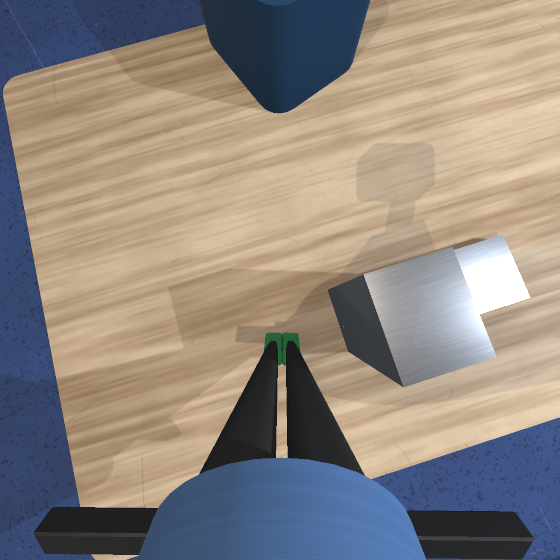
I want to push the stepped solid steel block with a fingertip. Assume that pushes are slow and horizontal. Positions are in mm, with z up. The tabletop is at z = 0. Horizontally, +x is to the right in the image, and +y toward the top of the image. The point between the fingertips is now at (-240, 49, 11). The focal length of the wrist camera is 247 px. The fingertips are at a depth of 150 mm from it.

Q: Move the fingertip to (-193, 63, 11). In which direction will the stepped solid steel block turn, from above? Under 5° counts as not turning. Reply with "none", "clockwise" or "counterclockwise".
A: none

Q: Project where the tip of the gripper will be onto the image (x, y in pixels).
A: (357, 316)

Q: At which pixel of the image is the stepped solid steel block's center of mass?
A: (405, 305)

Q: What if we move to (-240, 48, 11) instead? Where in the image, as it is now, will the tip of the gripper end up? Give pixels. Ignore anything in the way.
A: (282, 341)

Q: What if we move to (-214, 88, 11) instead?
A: (322, 276)
